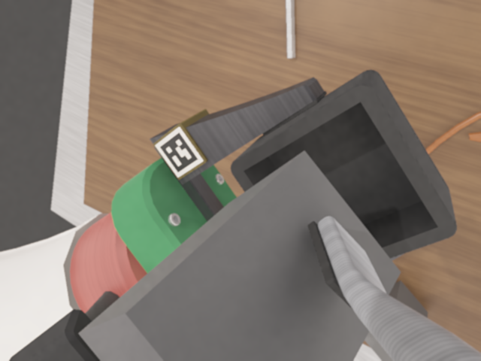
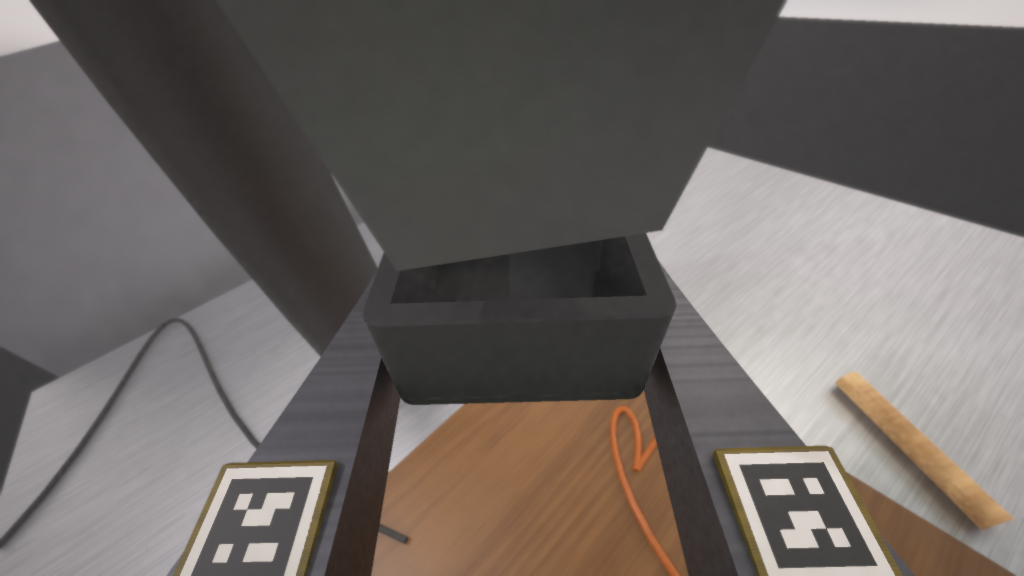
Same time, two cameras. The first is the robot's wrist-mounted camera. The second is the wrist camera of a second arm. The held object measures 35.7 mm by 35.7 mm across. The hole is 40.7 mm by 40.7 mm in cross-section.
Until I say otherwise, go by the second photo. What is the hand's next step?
Swing the held object's rear end 19 deg to the far side, pivoting on its leading end. Twist it 7 deg clockwise, as seen from its rear end. Shift the held object 5.9 mm to the far side. Then slide it straight in.

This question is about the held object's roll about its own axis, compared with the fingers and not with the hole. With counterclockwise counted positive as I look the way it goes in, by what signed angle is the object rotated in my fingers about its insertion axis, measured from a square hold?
-2°

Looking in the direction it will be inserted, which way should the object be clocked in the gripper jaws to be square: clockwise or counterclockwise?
Counterclockwise
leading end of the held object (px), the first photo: (303, 233)
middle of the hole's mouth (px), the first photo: (334, 197)
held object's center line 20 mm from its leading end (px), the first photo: (261, 282)
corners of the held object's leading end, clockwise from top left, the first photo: (228, 203), (304, 150), (400, 272), (303, 296)
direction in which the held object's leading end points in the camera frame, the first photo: [0.60, -0.50, 0.63]
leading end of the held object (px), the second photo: (510, 152)
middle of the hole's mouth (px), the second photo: (515, 224)
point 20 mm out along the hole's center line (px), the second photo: (511, 121)
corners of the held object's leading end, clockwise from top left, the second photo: (393, 92), (596, 63), (662, 230), (396, 271)
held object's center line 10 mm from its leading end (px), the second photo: (507, 93)
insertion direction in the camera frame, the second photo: [0.04, 0.71, 0.70]
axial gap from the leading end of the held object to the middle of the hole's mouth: 17.5 mm
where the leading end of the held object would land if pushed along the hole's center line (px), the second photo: (514, 243)
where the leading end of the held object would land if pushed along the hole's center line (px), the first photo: (316, 204)
